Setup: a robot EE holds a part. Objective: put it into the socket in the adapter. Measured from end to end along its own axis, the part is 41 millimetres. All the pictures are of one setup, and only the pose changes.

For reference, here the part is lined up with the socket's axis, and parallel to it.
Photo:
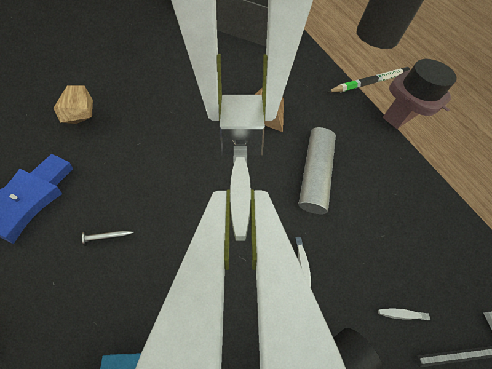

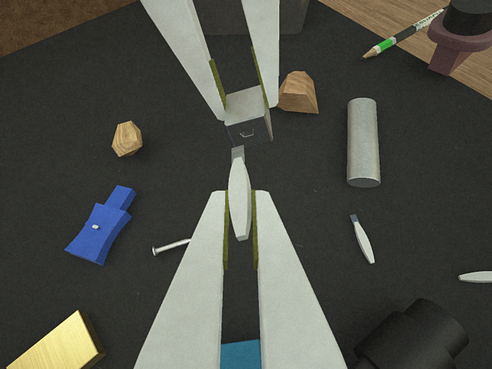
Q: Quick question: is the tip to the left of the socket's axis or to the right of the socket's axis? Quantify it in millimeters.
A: Left, 3.8 mm
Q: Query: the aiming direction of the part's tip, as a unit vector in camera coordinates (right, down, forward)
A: [-0.04, -0.71, 0.70]
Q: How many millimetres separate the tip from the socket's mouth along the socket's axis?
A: 11.6 mm
